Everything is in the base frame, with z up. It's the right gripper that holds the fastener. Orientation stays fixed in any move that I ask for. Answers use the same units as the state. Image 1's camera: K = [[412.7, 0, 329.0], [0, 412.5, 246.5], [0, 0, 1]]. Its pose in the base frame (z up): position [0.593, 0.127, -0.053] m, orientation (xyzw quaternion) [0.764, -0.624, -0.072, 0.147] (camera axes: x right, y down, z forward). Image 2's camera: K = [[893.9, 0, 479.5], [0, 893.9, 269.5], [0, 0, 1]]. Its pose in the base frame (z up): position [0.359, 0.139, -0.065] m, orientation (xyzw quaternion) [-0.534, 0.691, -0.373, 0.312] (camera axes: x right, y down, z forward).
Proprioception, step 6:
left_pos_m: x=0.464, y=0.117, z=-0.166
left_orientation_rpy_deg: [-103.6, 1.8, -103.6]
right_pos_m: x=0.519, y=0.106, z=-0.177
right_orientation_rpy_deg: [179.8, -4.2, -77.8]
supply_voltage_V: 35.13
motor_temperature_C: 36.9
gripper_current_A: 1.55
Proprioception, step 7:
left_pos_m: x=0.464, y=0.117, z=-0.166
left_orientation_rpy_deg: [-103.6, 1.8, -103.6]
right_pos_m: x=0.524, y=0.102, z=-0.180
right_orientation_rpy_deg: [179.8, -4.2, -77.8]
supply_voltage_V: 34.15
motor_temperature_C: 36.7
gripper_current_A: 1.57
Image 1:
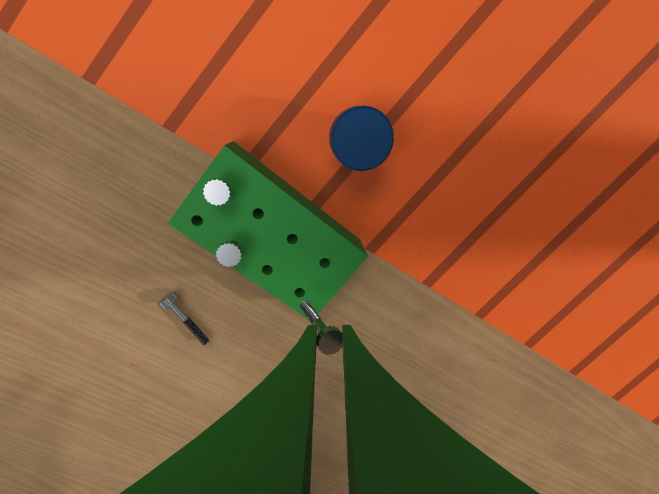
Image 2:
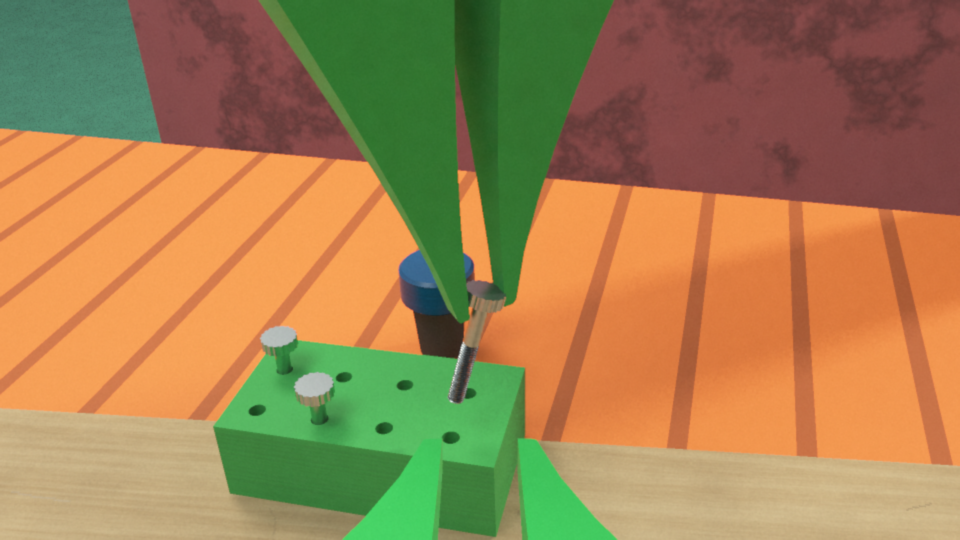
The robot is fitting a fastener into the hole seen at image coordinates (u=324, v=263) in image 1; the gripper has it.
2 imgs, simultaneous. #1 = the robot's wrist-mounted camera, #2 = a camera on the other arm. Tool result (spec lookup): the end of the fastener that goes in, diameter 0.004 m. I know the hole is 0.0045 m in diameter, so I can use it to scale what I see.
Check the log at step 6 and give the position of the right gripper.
x=0.519, y=0.106, z=-0.177

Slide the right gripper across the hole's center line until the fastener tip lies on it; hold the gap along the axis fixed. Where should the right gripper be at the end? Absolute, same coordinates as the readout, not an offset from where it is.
x=0.539, y=0.096, z=-0.180

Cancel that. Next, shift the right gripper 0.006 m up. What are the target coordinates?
x=0.524, y=0.102, z=-0.174
